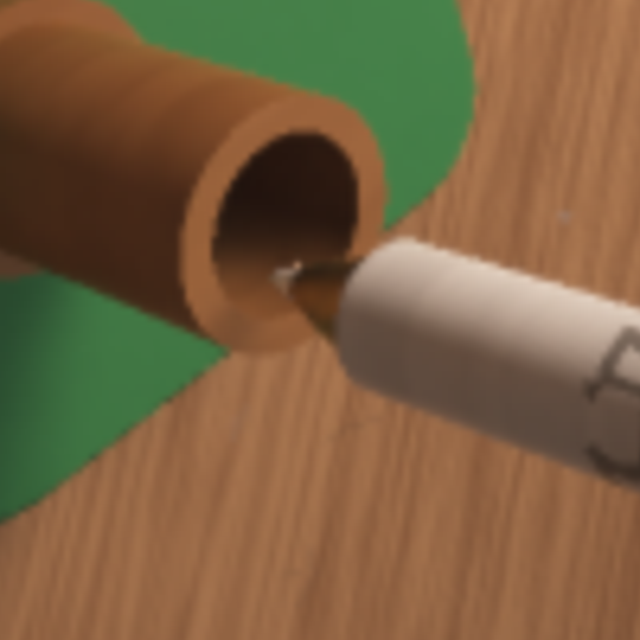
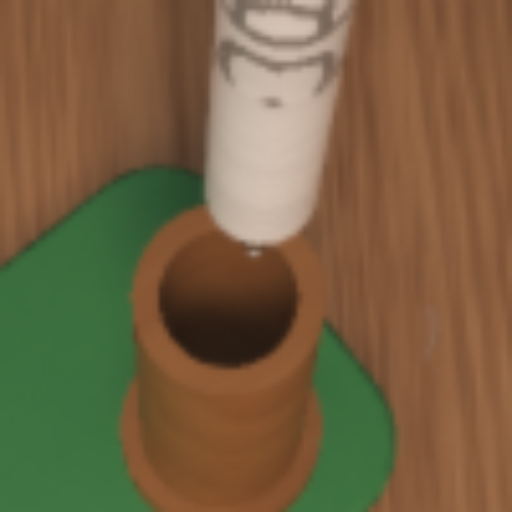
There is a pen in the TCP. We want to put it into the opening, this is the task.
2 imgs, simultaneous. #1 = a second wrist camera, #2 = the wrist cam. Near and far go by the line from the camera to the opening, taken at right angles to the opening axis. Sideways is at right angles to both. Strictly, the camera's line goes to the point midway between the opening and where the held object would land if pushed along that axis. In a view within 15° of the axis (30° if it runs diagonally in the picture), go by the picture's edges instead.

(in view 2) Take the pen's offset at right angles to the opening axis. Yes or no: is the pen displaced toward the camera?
No
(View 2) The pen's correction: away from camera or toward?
Toward the camera.
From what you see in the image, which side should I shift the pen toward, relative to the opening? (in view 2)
The left
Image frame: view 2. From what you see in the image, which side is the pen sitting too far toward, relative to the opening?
The right
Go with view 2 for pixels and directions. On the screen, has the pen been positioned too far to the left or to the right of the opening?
It has been positioned too far to the right.
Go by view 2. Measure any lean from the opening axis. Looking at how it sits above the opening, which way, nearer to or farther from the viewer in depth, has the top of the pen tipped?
Toward the viewer
